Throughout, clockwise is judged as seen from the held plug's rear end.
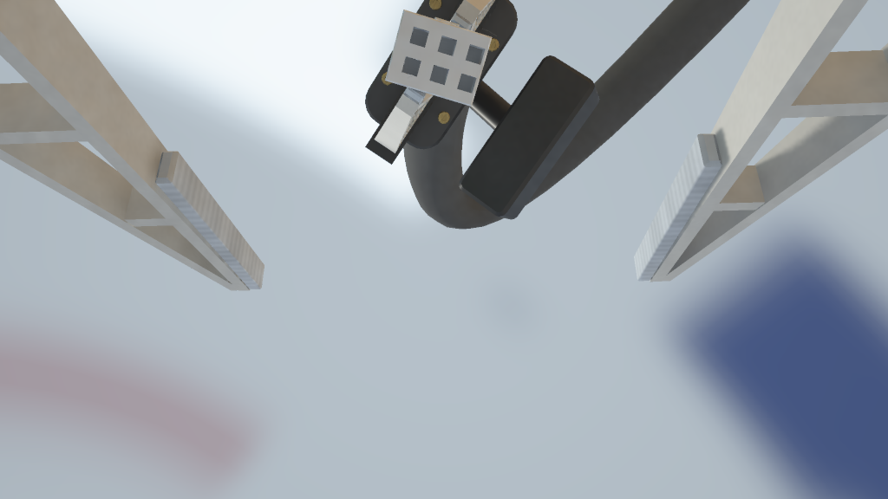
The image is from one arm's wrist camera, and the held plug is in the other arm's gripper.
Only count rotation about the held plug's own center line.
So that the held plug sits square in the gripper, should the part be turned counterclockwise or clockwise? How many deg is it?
counterclockwise, 18°
